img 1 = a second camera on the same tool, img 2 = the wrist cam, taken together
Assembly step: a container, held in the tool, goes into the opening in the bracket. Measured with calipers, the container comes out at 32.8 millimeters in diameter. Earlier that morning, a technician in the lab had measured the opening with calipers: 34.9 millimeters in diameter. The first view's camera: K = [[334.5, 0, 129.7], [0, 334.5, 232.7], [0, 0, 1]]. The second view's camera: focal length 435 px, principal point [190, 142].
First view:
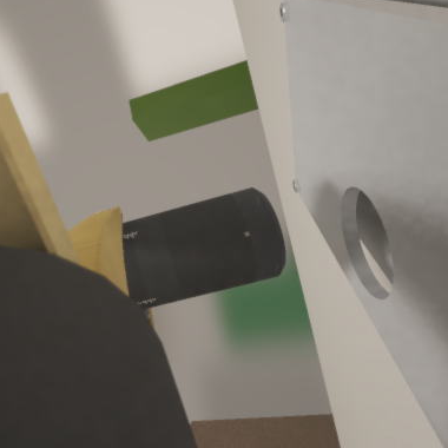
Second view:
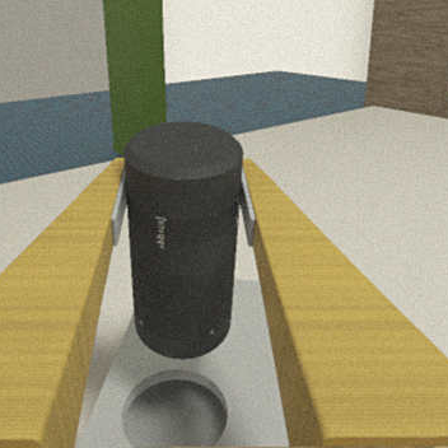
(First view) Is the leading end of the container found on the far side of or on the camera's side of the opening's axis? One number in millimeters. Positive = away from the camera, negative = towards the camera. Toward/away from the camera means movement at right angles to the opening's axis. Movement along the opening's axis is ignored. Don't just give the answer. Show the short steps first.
The first view: leading end at [268, 230], opening at [363, 242]
The second view: leading end at [182, 320], opening at [174, 410]
Let g be the gap along the axis, d the offset away from the first view's camera, and s the offset downward in the first view
s ≈ -9.6 mm
In the first view it looks 26.2 mm out along the axis: 0.95 g + 0.3 d + 0.01 s = 26.2
In the second view it looks 3.9 mm across the axis (right is positive): -0.49 d - 0.87 s = 3.9
Solving: g = 24.8 mm, d = 9.1 mm
Answer: 9.1

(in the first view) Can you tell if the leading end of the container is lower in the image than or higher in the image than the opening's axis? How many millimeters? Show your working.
Leading end at [268, 230], opening at [363, 242]
Gap along the axis ≈ 24.7 mm
Pushed straight in, it lands at [345, 215]
Its miss has a component of 30.2 px up in the image
Scale that way ≈ 3.14 px/mm
Offset = 30.2 / 3.14 = 9.6 mm
Answer: 9.6 mm higher

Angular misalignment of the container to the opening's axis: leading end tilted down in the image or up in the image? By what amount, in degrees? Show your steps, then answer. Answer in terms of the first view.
Leading end at [268, 230]
50 mm back along its center line: [133, 265]
If it were straight, that would be at [135, 256]
The difference has a component of 8.7 px down in the image
At about 2.6 px/mm, that's 8.7 / 2.6 = 3.3 mm
Its back end leans asin(3.3 / 50) = 4° that way, so its leading end points up in the image
Answer: 4° up

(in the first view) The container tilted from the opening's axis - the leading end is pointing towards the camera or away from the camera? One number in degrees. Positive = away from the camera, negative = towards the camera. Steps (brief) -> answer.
Leading end at [268, 230]
50 mm back along its center line: [133, 265]
If it were straight, that would be at [135, 256]
The difference has a component of 5.9 px towards the camera
At about 0.74 px/mm, that's 5.9 / 0.74 = 8.0 mm
Its back end leans asin(8.0 / 50) = 9° that way, so its leading end points away from the camera
Answer: 9
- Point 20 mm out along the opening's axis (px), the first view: [293, 254]
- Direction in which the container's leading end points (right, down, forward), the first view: [0.96, -0.26, -0.11]
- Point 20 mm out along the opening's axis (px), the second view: [172, 361]
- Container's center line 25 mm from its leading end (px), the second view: [183, 264]
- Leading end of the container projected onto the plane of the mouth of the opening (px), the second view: [184, 379]
